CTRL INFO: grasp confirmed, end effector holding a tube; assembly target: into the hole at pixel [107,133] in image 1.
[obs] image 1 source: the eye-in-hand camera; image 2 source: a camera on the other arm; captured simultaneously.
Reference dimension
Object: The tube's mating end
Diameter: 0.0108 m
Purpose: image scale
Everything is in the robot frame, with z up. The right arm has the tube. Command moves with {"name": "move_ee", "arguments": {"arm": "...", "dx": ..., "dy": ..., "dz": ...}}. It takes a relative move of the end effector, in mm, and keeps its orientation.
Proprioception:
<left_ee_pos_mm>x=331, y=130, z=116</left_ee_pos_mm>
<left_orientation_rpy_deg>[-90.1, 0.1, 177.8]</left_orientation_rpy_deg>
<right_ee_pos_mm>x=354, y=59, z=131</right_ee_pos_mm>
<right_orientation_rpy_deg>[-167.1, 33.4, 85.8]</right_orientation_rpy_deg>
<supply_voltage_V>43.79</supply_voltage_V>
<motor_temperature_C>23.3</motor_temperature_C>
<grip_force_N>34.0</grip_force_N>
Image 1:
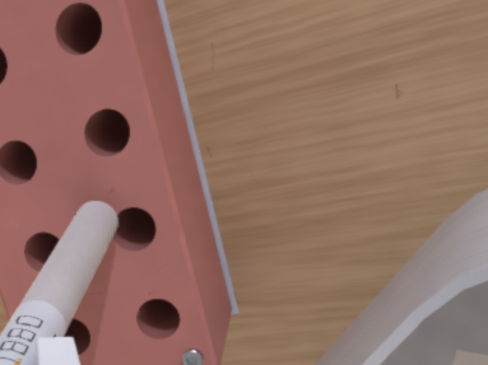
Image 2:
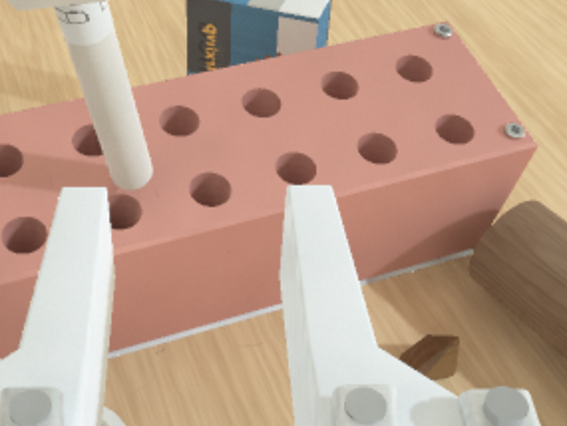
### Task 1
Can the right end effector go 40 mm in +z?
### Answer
{"name": "move_ee", "arguments": {"arm": "right", "dx": 0, "dy": 0, "dz": 40}}
